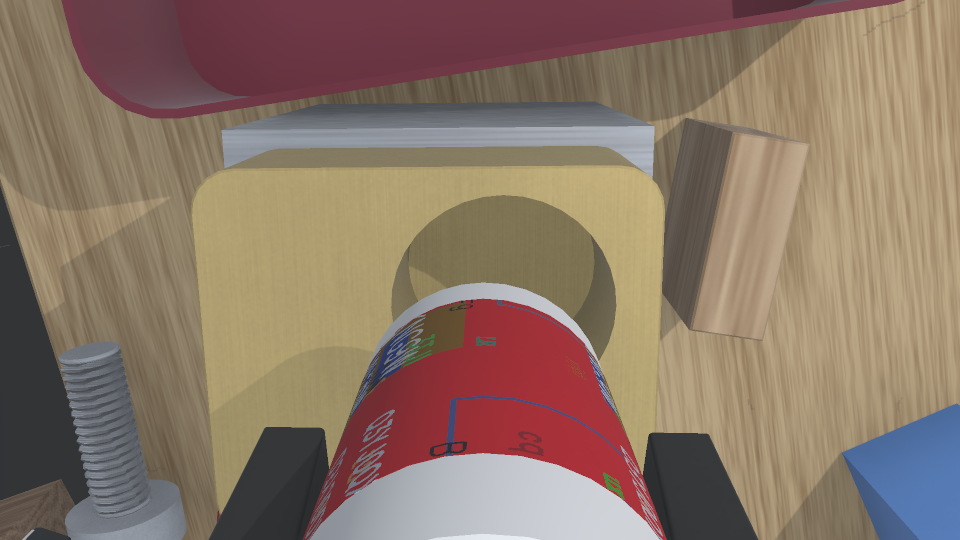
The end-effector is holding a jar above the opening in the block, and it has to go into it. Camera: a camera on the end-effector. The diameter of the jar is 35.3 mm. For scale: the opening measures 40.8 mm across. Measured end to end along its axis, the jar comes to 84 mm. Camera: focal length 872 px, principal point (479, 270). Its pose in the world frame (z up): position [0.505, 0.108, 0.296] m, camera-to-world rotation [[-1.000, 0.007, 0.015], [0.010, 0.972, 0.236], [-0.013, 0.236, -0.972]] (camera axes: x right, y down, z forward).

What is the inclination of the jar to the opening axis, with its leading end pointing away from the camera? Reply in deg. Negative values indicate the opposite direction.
0
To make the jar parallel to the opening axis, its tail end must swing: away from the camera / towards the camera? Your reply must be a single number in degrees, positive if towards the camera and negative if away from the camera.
0
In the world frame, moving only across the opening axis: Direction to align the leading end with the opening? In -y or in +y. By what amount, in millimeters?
5.0 mm -y
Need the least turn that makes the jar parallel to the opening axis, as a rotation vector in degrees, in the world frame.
[0, 0, 0]
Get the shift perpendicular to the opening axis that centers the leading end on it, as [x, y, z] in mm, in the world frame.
[-3.3, -5.0, 0.0]
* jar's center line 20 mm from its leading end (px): (484, 451)
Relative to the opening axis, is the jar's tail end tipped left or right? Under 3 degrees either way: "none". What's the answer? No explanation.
none
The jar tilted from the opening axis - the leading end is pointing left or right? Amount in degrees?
0 degrees
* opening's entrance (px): (503, 306)
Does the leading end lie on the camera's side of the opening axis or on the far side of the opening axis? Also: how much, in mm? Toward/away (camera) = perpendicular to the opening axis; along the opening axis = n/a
5.0 mm to the far side
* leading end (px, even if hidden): (484, 393)
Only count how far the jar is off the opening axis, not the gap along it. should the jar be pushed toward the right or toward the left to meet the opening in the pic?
toward the right
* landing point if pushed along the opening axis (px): (485, 333)
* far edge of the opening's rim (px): (504, 411)
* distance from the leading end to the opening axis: 6.0 mm
